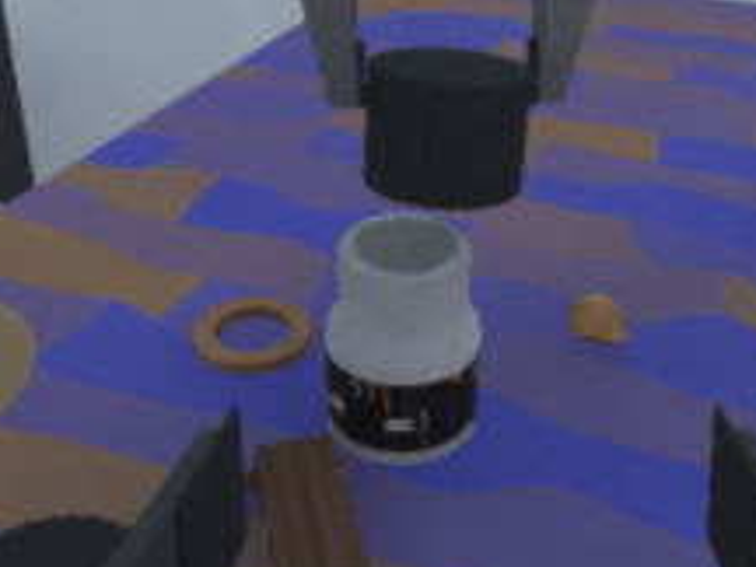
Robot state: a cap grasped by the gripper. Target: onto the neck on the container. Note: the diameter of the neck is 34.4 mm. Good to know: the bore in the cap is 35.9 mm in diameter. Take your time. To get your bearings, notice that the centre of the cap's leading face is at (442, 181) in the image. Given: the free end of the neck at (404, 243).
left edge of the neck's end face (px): (340, 242)
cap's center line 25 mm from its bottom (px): (449, 85)
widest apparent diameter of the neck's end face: 127 px
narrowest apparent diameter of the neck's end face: 64 px
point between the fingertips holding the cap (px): (448, 105)
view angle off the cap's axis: 70°
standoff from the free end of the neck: 18.6 mm
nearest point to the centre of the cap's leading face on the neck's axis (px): (405, 179)
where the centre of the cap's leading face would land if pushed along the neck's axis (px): (440, 245)

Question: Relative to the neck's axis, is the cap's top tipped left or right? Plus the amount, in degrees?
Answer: right, 2°

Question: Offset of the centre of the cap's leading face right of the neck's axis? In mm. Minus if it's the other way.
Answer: +9.3

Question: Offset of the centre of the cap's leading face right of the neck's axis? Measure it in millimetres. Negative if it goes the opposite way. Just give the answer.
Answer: +9.3

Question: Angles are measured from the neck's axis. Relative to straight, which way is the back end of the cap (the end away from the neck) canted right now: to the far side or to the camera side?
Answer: Far side

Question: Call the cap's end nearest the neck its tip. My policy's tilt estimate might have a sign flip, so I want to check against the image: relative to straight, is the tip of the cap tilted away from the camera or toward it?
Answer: The tip is tilted toward the camera.
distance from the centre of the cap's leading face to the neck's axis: 9.3 mm
